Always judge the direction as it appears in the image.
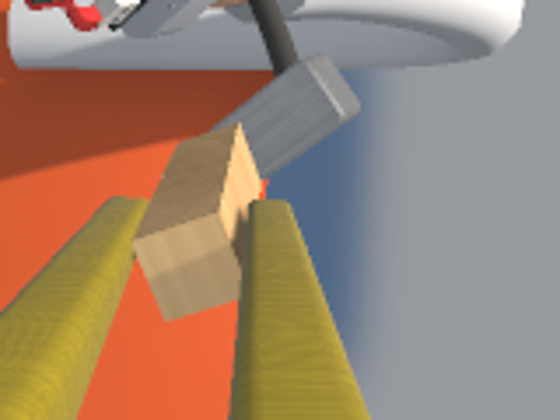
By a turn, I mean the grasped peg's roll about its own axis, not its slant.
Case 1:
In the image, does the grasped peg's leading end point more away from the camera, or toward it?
Away
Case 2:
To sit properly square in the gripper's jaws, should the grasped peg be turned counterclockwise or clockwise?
Clockwise
